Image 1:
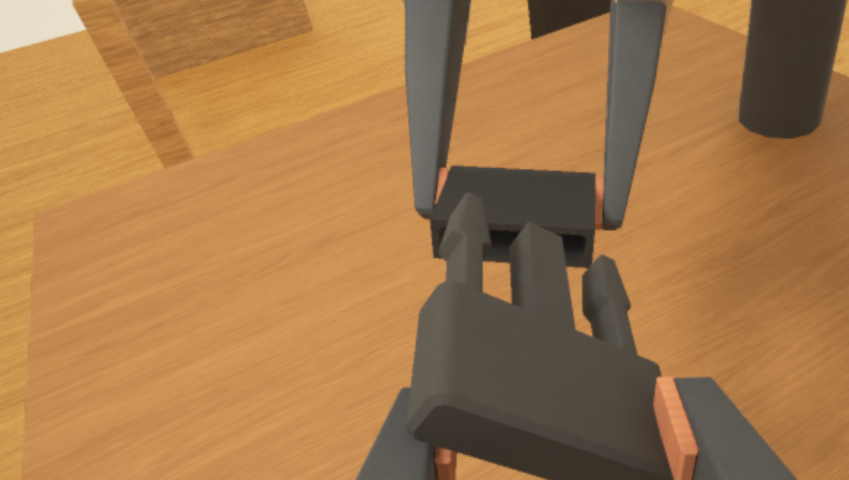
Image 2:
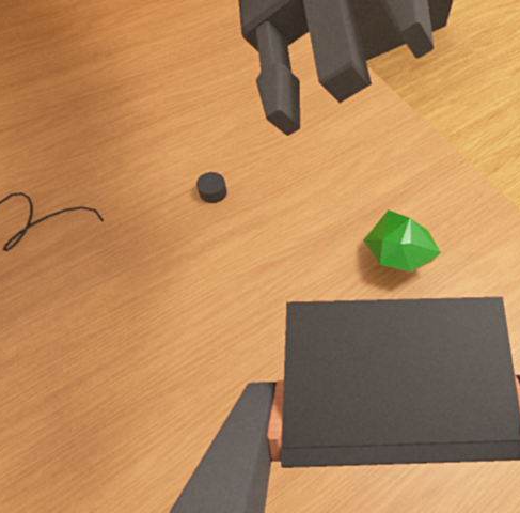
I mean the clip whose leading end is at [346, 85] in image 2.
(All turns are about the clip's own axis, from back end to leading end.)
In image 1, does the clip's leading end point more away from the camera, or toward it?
away

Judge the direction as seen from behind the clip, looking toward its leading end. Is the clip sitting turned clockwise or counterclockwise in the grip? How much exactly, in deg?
31° clockwise
